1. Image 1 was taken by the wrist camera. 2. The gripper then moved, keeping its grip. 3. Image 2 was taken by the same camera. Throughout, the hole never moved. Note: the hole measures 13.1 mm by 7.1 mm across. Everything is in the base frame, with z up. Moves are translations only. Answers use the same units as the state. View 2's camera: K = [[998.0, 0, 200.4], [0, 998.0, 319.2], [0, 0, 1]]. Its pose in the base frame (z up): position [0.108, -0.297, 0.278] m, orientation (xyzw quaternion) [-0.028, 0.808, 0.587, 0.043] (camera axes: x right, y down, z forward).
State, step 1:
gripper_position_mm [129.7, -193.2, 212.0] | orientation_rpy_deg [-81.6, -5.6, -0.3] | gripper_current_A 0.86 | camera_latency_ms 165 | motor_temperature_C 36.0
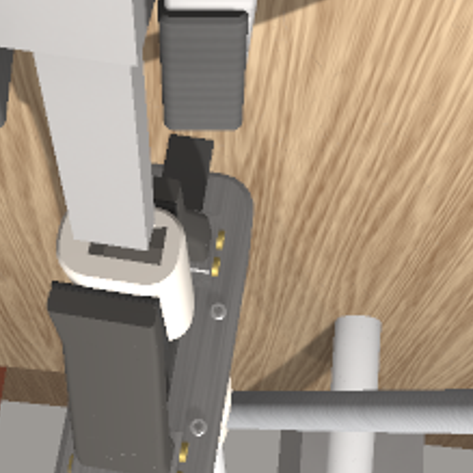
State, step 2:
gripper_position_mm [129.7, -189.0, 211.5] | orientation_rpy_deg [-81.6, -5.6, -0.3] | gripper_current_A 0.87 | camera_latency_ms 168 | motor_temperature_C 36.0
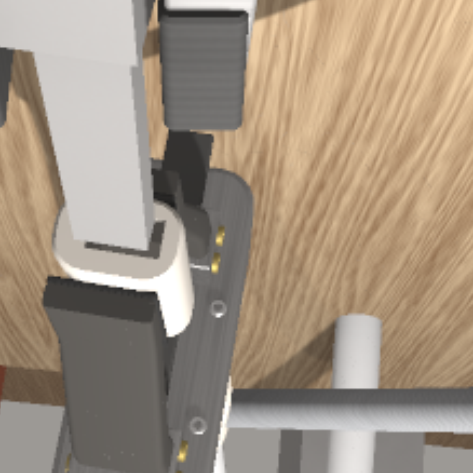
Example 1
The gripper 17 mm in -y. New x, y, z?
[129.7, -206.0, 211.5]

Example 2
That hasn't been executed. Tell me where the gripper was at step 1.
[129.7, -193.2, 212.0]
